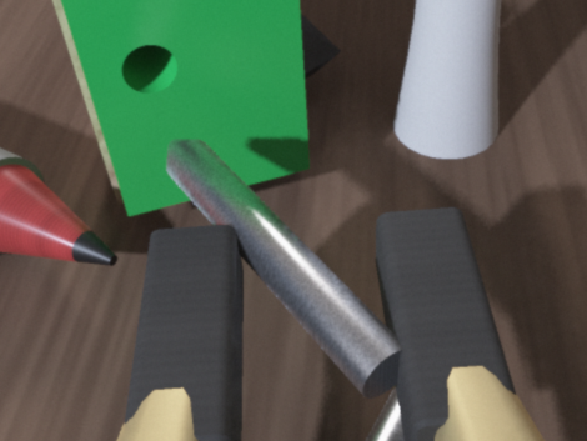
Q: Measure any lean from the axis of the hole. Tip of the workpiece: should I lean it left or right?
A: Right.
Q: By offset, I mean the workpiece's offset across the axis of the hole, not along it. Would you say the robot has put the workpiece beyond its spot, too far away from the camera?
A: Yes
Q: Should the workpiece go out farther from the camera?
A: No
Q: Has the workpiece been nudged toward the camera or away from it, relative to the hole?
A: Away from it
